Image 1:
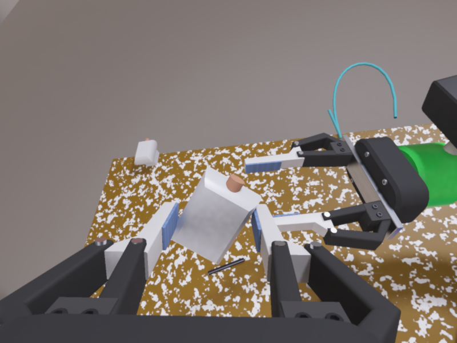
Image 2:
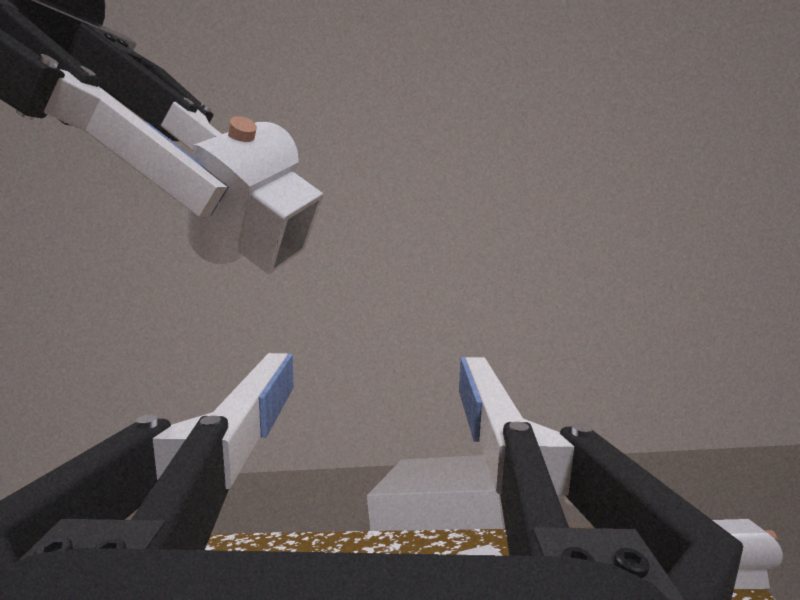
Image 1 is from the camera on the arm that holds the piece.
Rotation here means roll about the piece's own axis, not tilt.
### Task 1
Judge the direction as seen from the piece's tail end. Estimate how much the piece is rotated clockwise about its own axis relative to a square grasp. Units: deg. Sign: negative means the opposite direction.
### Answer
+27.7
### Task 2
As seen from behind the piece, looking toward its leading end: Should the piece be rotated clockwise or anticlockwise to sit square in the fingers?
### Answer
anticlockwise
